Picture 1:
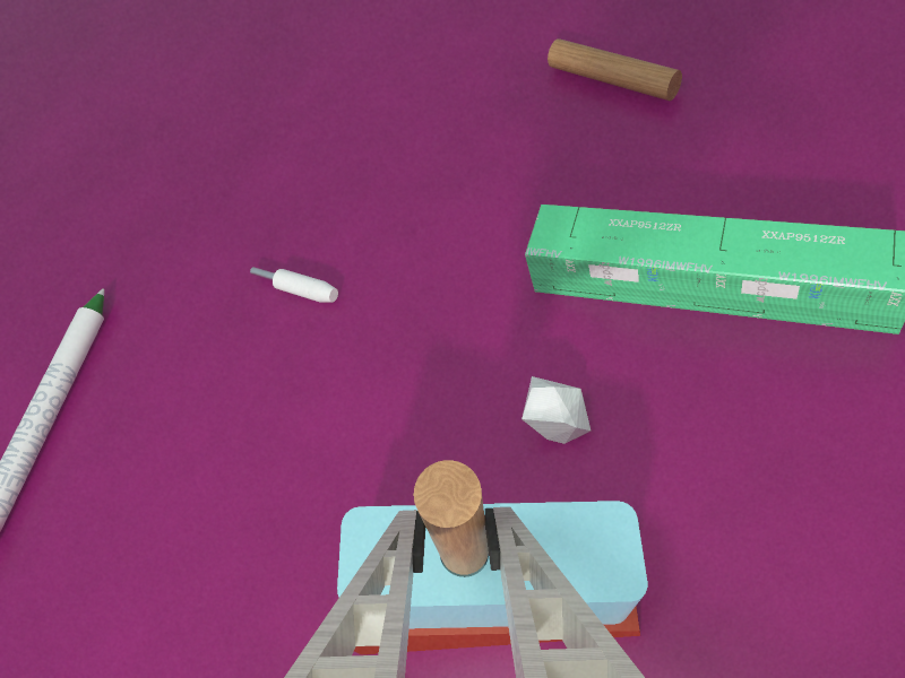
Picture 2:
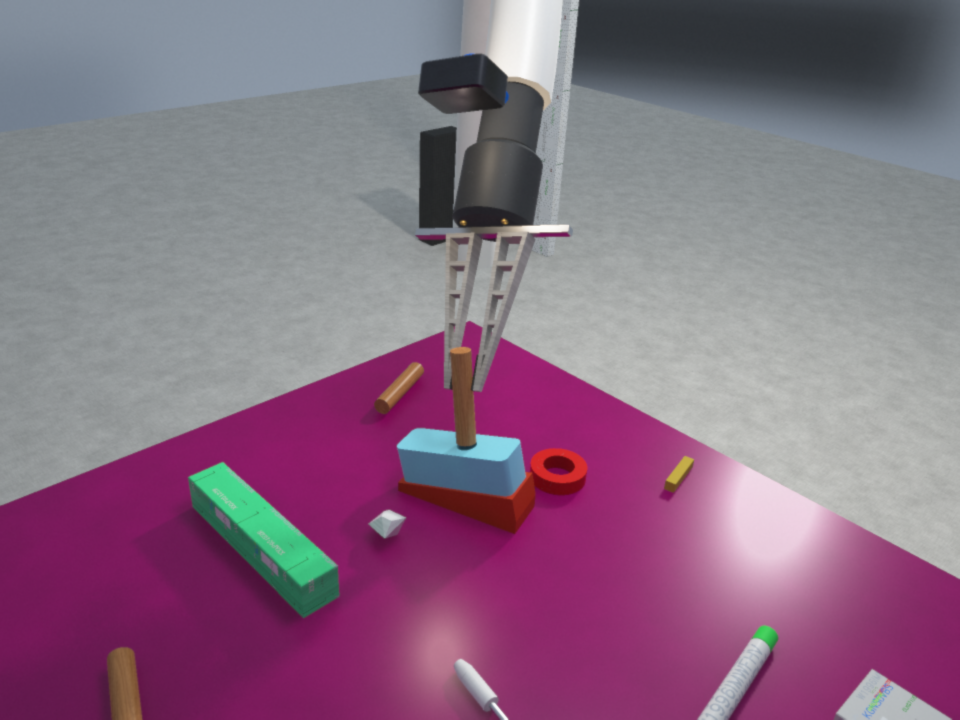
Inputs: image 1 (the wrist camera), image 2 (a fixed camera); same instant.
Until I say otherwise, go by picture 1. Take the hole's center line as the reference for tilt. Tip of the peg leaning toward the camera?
No

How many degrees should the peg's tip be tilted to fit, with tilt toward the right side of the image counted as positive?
-3°

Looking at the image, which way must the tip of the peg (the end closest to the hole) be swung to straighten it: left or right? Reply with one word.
left
